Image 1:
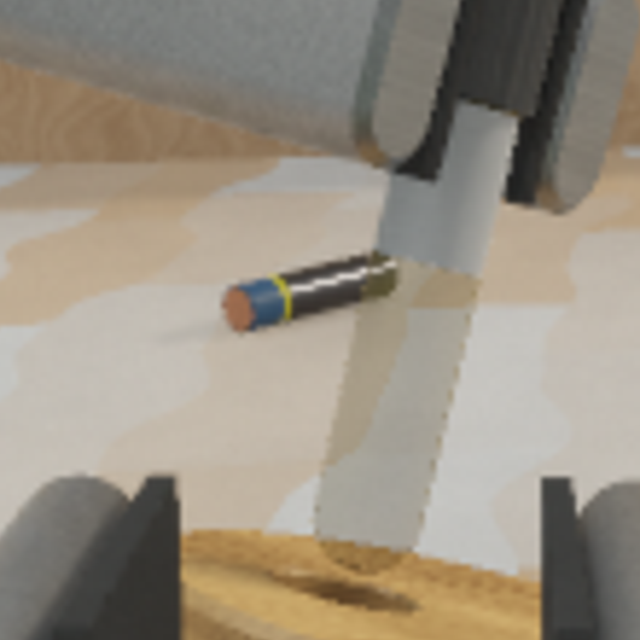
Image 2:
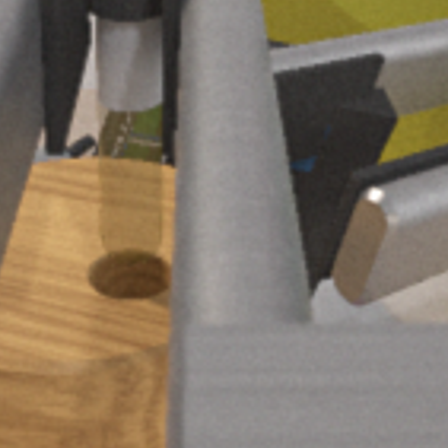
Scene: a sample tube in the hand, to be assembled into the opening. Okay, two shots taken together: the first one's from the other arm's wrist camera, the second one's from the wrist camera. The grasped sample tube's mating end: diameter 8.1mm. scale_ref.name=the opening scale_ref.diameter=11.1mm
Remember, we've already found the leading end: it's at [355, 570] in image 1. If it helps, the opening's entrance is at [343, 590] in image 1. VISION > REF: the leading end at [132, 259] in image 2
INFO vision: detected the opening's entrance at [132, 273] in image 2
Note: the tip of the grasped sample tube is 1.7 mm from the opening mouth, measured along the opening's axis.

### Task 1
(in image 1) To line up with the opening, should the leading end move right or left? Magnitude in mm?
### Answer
left, 0.5 mm
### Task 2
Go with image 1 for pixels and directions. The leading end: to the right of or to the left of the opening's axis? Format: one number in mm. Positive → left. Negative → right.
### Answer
-0.5
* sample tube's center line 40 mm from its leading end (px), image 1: [480, 37]
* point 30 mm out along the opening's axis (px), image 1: [436, 196]
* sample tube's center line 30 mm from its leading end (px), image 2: [129, 48]
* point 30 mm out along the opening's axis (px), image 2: [128, 63]
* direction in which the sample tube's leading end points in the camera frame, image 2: [-0.02, 0.95, 0.31]
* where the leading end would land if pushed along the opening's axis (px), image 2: [132, 270]
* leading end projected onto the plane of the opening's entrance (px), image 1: [349, 592]
